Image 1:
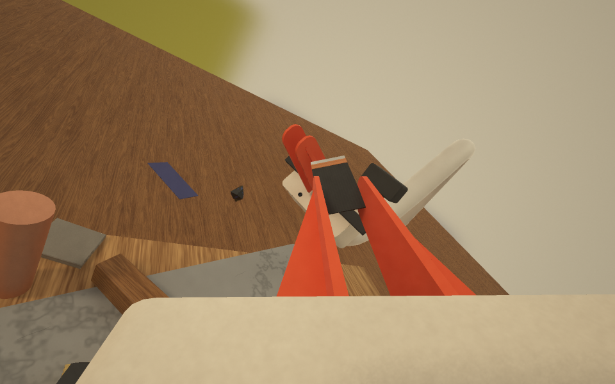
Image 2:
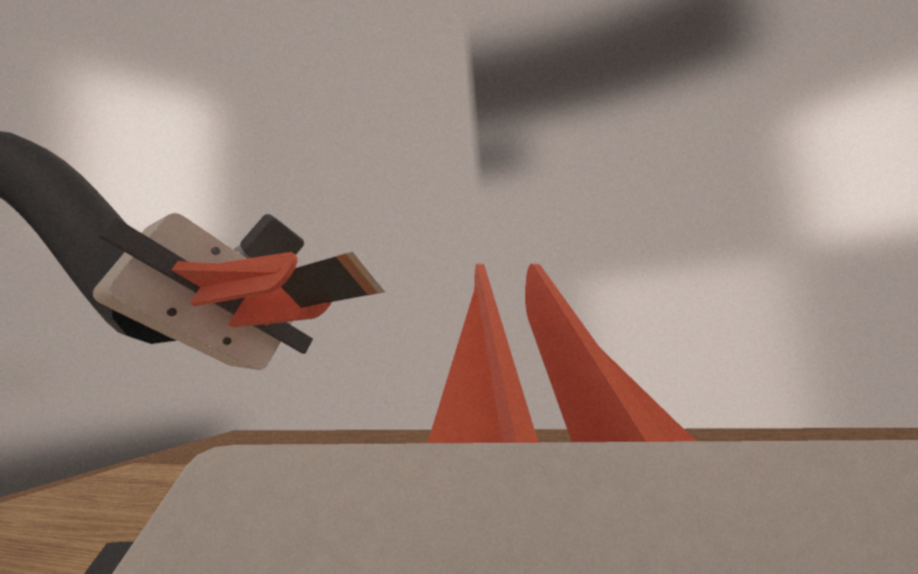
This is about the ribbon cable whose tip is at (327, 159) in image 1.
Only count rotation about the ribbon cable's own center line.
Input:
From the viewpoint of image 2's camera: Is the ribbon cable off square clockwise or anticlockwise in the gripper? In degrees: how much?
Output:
Clockwise, 11.9°

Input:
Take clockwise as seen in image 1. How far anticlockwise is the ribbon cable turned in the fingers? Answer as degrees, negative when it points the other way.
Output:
+11.9

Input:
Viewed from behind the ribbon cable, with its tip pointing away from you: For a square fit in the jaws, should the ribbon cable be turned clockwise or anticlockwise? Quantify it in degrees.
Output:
Clockwise, 11.9°
